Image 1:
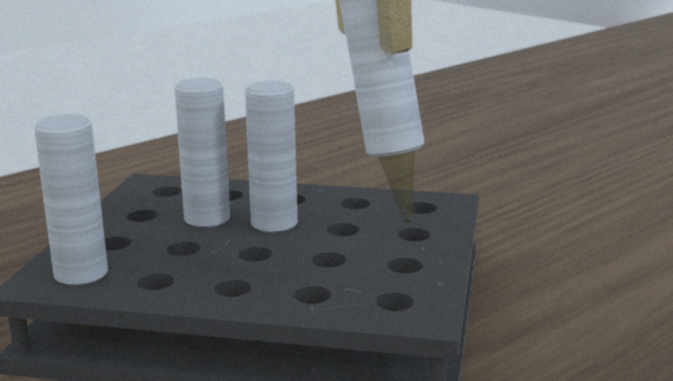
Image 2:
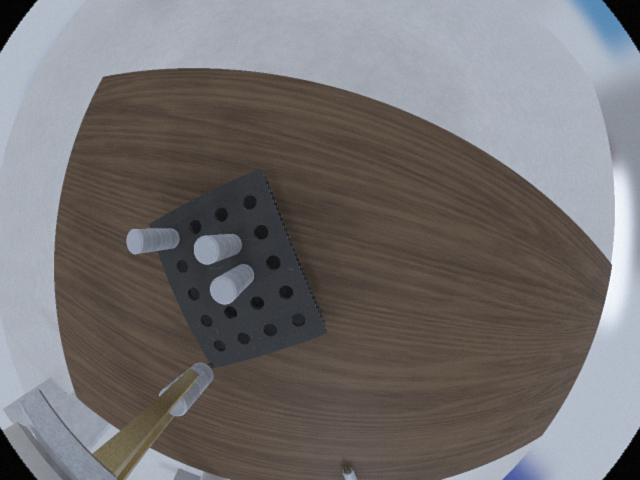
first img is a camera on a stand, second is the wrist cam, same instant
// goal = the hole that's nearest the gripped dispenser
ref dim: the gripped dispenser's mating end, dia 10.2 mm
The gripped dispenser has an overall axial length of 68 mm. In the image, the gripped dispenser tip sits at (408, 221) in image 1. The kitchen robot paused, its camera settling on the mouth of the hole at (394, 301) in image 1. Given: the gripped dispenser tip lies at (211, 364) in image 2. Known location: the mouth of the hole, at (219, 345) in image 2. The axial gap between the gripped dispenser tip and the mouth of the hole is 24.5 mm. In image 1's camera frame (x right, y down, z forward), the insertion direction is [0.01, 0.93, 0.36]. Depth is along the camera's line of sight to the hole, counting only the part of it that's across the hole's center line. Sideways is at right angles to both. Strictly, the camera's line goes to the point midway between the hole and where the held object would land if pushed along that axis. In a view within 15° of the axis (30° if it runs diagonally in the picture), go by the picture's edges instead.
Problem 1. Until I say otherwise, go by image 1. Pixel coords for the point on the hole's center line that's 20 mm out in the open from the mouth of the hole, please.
(395, 236)

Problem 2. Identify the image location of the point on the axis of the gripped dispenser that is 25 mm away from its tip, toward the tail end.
(392, 131)

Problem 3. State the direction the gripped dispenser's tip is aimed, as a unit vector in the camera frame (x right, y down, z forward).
[0.18, 0.97, 0.17]

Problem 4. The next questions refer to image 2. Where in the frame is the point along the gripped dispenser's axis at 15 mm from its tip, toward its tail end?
(205, 370)

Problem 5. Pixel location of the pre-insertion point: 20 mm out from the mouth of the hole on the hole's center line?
(211, 357)

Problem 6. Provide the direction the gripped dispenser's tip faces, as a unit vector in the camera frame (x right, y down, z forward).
[-0.14, 0.20, 0.97]

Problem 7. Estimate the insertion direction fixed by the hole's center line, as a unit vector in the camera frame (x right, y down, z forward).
[-0.07, -0.05, 1.00]

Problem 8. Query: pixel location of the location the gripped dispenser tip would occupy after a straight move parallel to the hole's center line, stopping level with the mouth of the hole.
(221, 349)

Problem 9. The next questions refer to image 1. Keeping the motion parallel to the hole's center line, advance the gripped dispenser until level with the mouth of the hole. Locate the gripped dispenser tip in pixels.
(406, 302)

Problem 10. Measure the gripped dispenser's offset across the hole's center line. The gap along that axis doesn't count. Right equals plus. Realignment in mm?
-3.3 mm

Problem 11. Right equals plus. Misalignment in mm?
3.3 mm

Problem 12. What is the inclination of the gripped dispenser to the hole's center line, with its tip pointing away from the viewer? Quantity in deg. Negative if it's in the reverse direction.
-10

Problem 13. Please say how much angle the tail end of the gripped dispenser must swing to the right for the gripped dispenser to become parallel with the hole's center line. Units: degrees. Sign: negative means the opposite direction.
+11

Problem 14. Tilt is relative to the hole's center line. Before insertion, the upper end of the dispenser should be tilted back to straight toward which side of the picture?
Right
